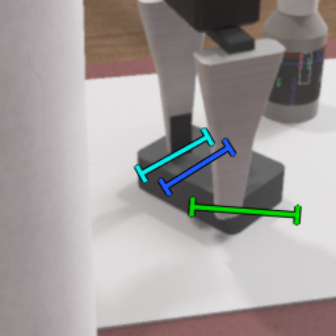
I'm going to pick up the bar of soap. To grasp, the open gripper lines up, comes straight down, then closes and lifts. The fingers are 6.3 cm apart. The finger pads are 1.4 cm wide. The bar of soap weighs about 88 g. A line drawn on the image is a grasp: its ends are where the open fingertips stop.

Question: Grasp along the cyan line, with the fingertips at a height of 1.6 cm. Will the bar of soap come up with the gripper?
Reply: Yes.
